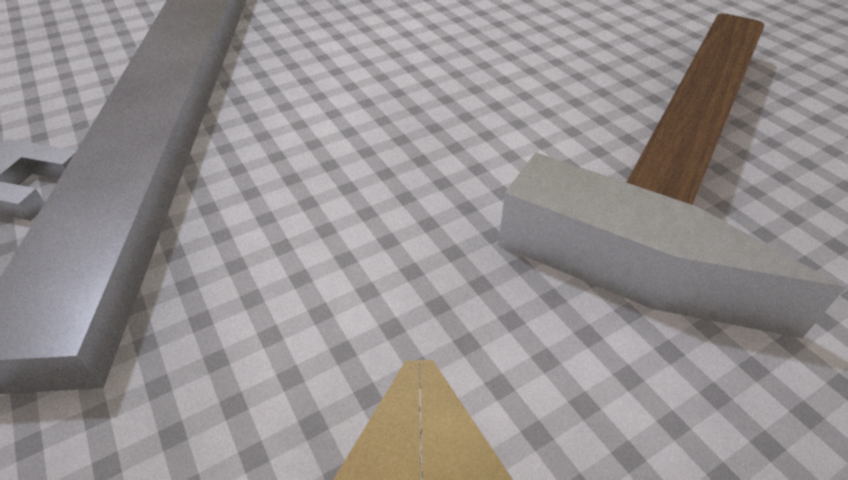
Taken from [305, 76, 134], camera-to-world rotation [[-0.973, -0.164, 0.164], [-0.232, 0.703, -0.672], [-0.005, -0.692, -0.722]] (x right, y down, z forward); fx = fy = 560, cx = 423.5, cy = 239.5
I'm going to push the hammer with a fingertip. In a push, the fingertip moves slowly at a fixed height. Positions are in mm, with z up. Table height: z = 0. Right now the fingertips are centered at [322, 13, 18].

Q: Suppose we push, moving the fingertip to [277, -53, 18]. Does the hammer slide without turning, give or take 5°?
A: Yes.

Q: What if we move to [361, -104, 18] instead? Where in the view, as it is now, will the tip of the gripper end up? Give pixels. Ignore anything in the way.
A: [391, 94]

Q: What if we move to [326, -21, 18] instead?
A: [432, 270]
